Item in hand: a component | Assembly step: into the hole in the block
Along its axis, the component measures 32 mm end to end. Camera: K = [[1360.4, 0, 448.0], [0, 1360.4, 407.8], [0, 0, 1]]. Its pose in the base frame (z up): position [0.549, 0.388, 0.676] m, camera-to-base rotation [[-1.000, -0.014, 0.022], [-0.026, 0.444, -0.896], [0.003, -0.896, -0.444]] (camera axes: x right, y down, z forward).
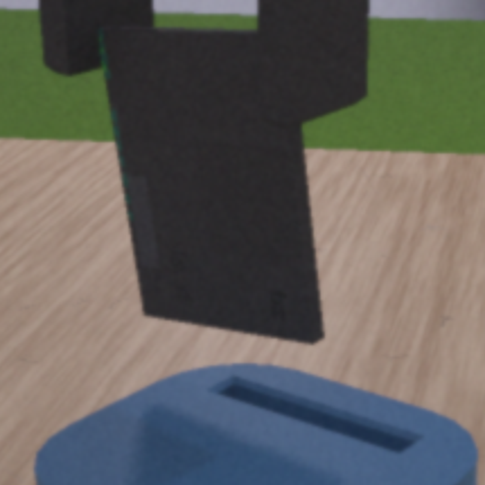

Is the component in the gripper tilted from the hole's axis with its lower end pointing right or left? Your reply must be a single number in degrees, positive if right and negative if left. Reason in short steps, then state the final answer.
Lower end at (231, 327)
30 mm back along its center line: (193, 49)
If it were straight, that would be at (210, 51)
The difference has a component of 18.1 px left
At about 10.08 px/mm, that's 18.1 / 10.08 = 1.8 mm
Its rear end leans asin(1.8 / 30) = 3° that way, so its lower end points right
Answer: 3
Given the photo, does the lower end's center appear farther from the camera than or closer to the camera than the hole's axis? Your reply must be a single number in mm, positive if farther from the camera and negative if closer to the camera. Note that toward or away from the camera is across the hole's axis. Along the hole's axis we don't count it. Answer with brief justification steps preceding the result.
Lower end at (231, 327), hole at (311, 412)
Gap along the axis ≈ 6.7 mm
Pushed straight in, it lands at (235, 382)
Its miss has a component of 34.1 px farther from the camera
Scale that way ≈ 3.95 px/mm
Offset = 34.1 / 3.95 = 8.6 mm
Answer: 8.6
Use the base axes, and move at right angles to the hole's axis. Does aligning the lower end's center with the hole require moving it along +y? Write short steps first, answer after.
Move right ≈ 8.1 mm, along [-0.99, -0.17, 0.00]
Move farther from the camera ≈ -8.6 mm, along [0.17, -0.99, 0.00]
y: 8.1 × -0.17 + -8.6 × -0.99 = 7.1 mm
Answer: Yes
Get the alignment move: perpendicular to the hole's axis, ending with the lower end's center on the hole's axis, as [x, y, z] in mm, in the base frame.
[-9.4, 7.2, 0.0]
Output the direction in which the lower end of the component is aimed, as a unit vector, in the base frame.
[-0.07, 0.04, -1.00]
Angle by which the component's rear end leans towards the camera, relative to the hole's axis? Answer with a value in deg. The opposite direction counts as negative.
-3
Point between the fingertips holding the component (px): (203, 89)
